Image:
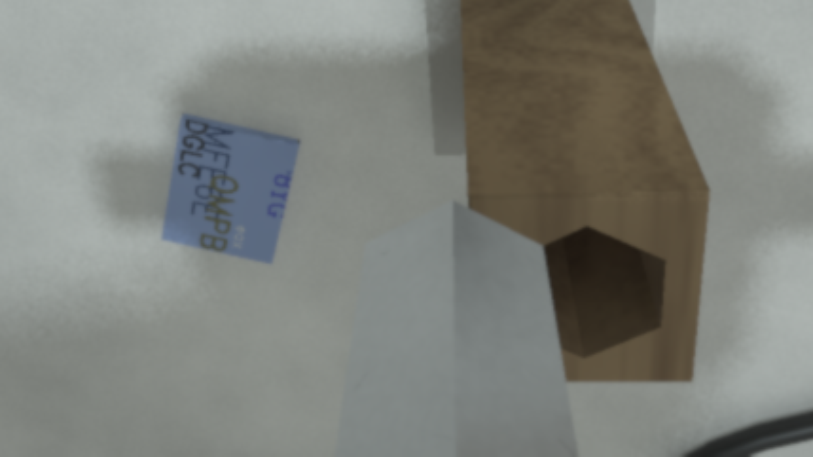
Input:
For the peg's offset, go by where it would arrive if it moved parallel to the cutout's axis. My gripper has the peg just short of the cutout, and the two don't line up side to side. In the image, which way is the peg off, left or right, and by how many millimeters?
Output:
Left, 14.5 mm

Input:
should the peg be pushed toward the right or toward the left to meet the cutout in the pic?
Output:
toward the right

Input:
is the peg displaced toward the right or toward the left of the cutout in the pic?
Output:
toward the left

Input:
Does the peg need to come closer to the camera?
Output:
No.

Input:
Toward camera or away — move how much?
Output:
14.4 mm away from the camera.

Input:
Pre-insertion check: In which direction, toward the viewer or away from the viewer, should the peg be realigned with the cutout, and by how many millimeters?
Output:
Away from the viewer, 14.4 mm

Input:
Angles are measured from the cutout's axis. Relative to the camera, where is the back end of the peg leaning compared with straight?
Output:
Toward the camera

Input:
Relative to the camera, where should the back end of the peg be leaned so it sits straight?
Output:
Away from the camera

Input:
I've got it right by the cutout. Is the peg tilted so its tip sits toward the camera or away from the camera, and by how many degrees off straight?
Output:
Tip away from the camera, 7°

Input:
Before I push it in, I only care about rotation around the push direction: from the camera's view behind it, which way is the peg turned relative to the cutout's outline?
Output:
Clockwise

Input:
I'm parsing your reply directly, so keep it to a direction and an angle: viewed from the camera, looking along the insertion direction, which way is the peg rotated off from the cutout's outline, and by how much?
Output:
clockwise 2°
